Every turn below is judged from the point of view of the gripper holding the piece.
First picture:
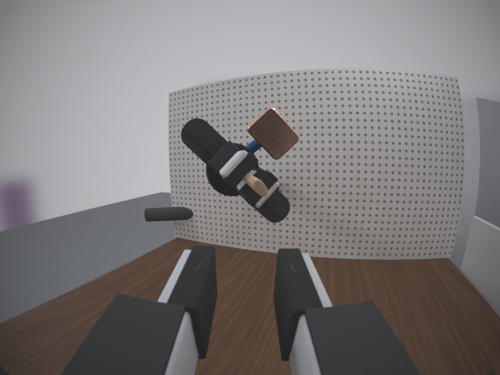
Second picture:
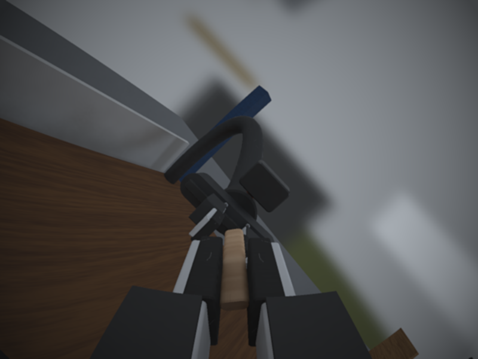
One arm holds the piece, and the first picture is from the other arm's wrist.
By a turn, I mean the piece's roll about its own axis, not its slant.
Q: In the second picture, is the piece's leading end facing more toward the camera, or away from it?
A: away

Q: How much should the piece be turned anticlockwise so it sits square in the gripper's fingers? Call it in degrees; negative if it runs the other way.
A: -11
